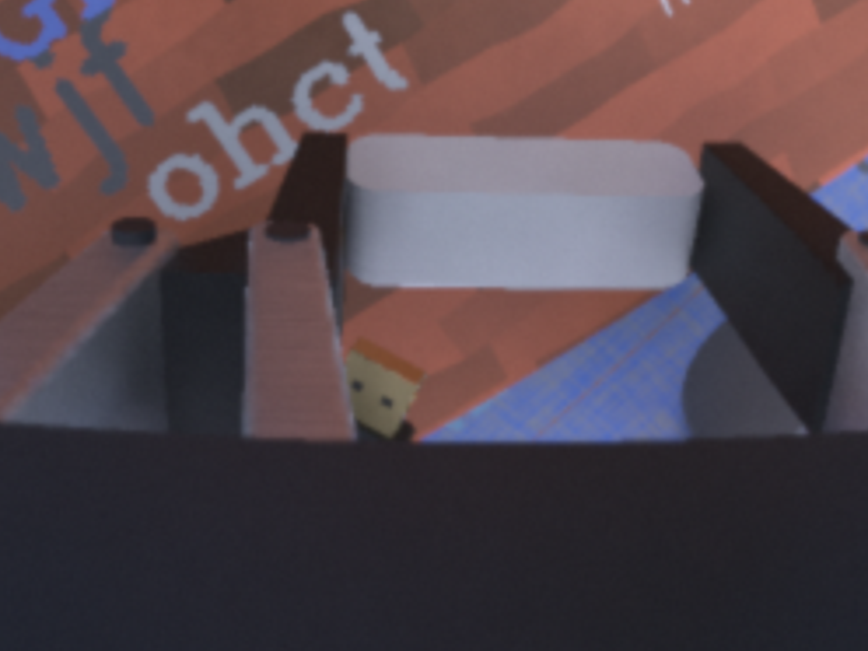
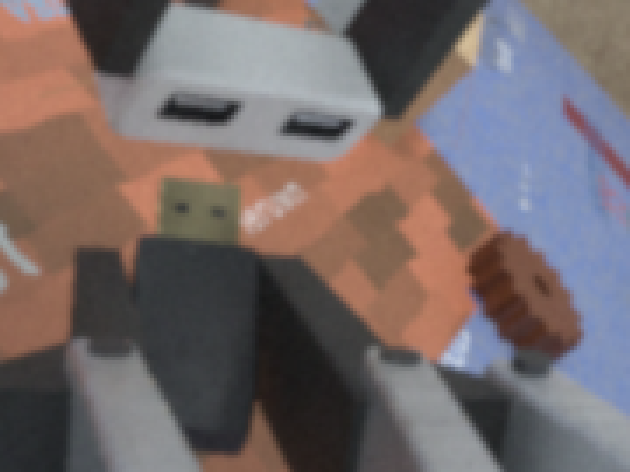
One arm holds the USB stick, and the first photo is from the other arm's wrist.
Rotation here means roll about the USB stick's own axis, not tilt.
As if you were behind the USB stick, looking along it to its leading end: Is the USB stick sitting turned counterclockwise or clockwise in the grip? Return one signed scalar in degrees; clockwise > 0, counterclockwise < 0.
0
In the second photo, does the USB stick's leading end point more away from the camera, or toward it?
Away
